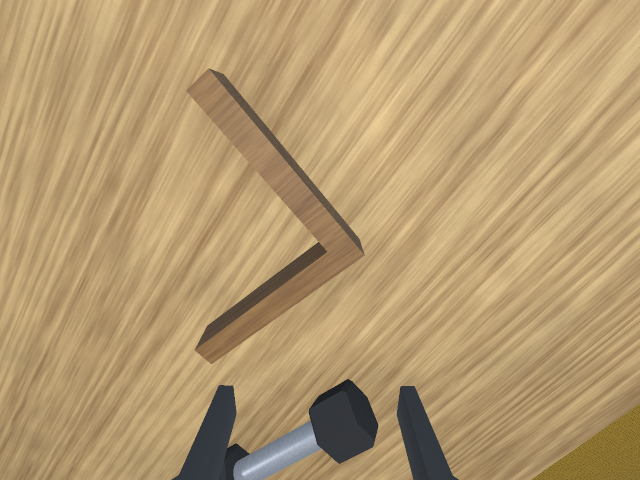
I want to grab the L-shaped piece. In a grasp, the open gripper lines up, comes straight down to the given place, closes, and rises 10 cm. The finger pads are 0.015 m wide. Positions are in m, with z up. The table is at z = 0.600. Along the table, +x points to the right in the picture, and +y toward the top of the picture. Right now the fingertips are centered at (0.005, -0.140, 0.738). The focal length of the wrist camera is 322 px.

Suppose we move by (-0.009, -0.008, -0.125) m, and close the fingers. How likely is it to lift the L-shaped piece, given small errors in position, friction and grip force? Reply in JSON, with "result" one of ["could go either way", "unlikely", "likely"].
{"result": "likely"}

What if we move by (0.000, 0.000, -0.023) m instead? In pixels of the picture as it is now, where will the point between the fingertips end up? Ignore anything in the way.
(317, 356)

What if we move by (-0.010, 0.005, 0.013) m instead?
(287, 421)

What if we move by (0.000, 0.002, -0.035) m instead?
(317, 335)

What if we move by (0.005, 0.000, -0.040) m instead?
(328, 332)
